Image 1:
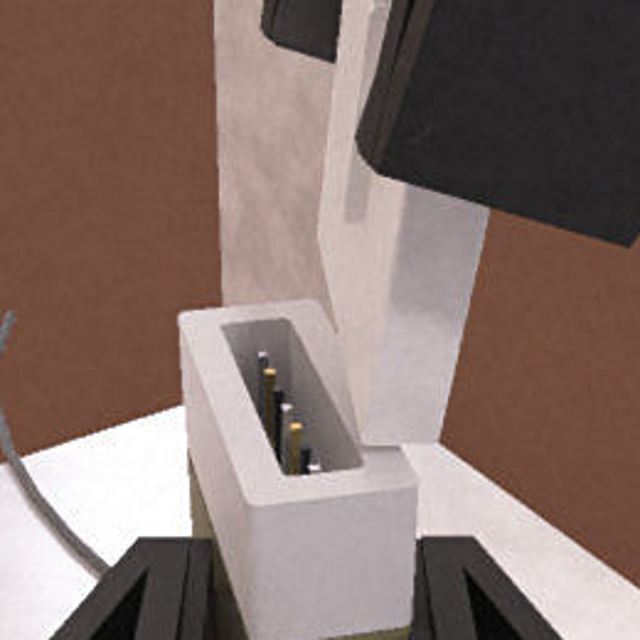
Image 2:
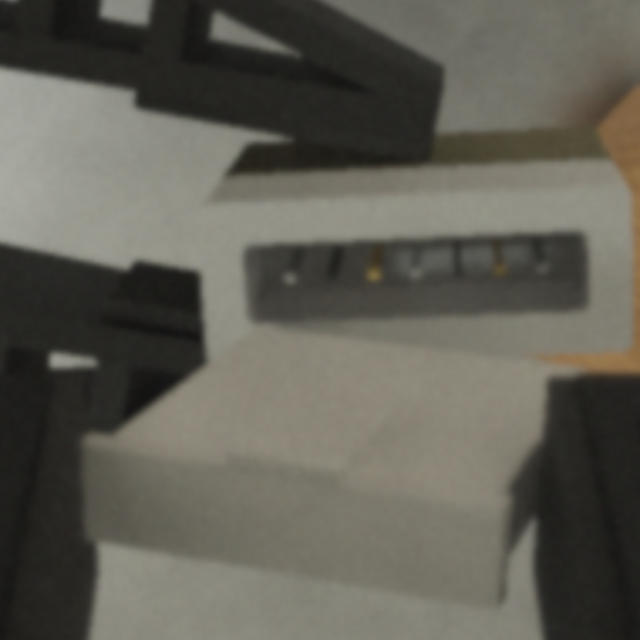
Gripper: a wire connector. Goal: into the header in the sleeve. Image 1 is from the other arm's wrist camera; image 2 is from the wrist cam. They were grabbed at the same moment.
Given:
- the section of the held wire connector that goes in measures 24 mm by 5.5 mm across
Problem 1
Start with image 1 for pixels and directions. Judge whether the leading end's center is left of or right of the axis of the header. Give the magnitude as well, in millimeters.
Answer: right, 6 mm
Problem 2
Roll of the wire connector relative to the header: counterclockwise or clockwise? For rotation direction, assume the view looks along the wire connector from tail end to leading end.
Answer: clockwise
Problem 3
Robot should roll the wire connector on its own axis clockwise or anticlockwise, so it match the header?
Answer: anticlockwise
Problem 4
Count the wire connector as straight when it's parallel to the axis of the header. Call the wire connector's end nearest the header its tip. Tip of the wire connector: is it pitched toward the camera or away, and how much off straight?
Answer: Away, 14.4°
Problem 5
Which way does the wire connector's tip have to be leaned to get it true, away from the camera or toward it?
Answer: Toward
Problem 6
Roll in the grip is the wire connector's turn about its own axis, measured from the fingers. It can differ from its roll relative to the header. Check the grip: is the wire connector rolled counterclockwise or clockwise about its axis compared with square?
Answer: clockwise
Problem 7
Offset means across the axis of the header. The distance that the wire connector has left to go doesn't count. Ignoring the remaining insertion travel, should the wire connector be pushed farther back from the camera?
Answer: No.
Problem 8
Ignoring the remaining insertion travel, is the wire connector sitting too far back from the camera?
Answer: Yes.
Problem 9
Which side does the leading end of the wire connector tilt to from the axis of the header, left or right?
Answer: left
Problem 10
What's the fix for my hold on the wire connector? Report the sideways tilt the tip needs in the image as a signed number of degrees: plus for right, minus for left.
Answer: 5.2°
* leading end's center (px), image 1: (373,332)
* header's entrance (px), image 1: (286,389)
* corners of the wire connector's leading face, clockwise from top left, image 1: (315,234), (383,233), (439,446), (361,449)
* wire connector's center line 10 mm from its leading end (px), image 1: (391,221)
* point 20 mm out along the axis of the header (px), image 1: (284,125)
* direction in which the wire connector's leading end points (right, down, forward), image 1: [-0.09, 0.65, 0.75]
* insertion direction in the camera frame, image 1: [0.00, 0.82, 0.57]
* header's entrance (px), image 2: (415,278)
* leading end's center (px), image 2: (415,383)
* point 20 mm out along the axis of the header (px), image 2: (409,348)
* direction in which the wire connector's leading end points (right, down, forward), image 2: [0.34, -0.28, 0.90]
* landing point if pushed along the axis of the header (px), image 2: (416,368)
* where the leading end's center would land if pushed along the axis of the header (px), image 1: (371,381)
